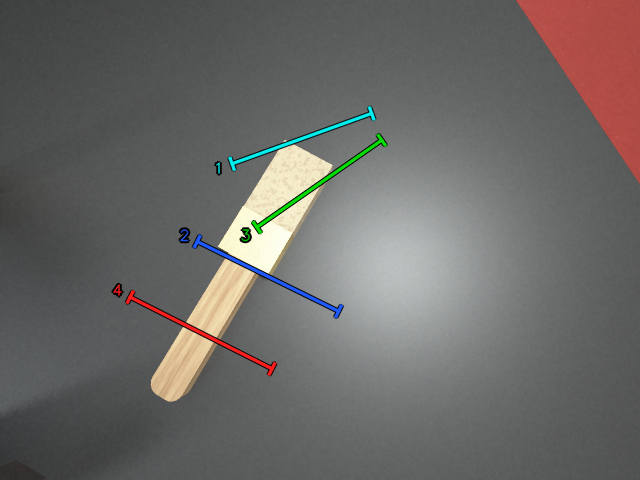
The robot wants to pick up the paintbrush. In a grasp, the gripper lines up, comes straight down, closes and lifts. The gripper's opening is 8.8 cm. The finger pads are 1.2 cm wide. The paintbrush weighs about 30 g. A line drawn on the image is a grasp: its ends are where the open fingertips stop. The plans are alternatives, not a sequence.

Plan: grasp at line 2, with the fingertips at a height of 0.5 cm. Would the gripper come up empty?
No.

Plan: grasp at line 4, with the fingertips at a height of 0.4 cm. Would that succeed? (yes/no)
yes
